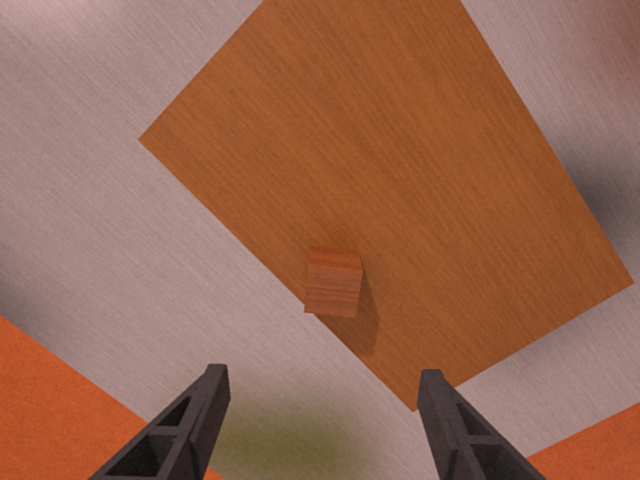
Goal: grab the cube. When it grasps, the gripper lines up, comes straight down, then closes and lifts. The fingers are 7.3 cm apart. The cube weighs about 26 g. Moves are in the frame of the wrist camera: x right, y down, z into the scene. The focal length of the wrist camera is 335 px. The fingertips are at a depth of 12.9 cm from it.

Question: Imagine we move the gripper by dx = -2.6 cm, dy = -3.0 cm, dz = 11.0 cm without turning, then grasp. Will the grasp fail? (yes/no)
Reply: yes

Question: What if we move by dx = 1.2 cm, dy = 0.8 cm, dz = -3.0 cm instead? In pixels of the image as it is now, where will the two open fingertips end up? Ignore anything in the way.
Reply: [242, 452] and [489, 459]

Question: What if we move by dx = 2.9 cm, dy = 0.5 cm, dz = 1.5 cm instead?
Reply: [306, 379] and [476, 383]

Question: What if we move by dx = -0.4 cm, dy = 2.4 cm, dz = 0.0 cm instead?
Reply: [219, 442] and [408, 448]

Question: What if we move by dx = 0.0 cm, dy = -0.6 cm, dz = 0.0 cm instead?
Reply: [229, 367] and [418, 372]

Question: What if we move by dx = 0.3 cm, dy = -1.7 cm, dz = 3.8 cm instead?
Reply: [256, 315] and [401, 319]

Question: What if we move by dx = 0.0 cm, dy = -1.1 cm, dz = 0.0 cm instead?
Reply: [229, 353] and [418, 357]

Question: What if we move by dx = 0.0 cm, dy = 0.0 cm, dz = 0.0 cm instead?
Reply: [229, 382] and [418, 387]

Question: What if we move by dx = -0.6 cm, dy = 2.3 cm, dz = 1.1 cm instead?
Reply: [221, 426] and [396, 431]
